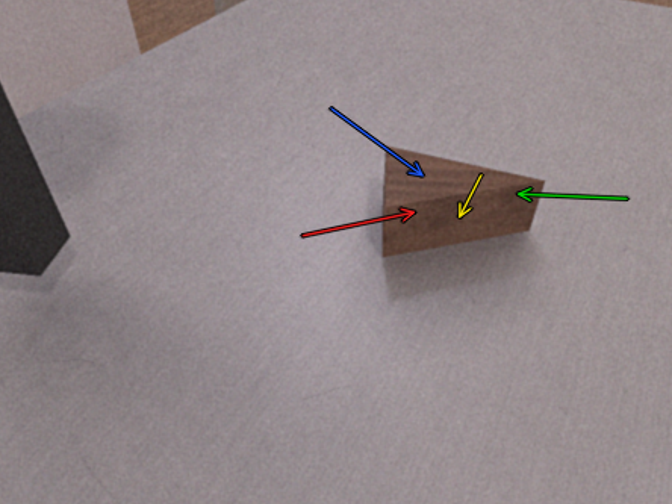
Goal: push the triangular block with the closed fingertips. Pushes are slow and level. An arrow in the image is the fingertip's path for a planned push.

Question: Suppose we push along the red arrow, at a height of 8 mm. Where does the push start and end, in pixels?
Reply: From (302, 235) to (413, 212)

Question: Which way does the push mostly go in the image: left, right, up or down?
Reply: right

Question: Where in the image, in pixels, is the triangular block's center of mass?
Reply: (434, 202)

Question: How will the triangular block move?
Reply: It slides along with almost no turn.
